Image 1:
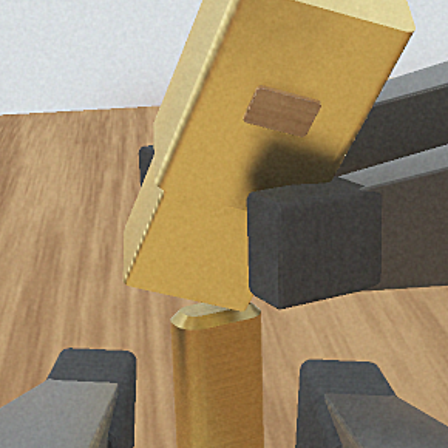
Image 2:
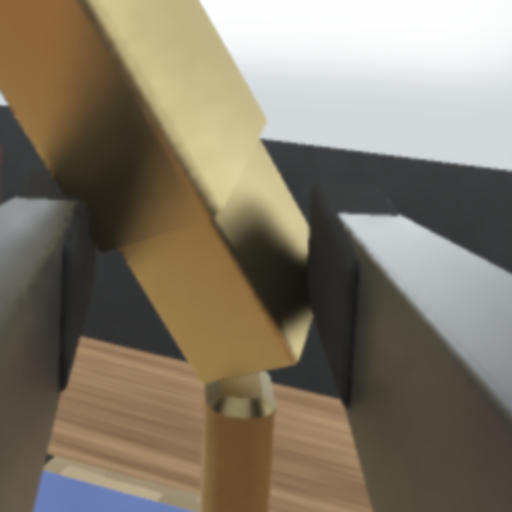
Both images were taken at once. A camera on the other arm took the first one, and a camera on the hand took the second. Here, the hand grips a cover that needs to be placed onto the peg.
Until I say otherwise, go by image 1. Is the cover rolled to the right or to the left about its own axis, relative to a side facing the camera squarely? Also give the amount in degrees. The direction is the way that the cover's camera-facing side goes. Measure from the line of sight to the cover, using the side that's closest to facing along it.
Right, 19°

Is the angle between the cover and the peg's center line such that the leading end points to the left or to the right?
Left

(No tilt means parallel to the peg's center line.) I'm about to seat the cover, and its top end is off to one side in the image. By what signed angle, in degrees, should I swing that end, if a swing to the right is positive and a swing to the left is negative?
-21°

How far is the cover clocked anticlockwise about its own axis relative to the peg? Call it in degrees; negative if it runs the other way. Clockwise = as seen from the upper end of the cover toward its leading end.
-22

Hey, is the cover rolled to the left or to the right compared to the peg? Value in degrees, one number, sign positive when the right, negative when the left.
-22

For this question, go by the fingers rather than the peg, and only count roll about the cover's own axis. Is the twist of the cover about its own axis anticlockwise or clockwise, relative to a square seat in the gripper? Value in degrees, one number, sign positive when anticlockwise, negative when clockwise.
-20

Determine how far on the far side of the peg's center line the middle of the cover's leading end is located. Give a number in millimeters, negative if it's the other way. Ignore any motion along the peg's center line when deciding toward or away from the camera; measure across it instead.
2

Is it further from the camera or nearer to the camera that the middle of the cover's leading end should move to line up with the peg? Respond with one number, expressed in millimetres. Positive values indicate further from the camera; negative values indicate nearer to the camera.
-2

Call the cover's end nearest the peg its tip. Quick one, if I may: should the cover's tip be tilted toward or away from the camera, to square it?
Toward

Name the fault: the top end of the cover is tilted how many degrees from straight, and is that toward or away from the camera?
25 degrees toward the camera
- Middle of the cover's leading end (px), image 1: (183, 269)
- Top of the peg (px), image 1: (215, 306)
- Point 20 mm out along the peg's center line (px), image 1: (211, 197)
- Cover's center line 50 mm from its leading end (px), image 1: (291, 39)
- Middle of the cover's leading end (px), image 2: (267, 321)
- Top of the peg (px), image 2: (239, 377)
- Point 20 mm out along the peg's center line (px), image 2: (247, 236)
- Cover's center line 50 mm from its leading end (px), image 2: (89, 16)
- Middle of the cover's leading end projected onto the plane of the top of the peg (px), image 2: (265, 366)
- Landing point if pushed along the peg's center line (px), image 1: (185, 304)
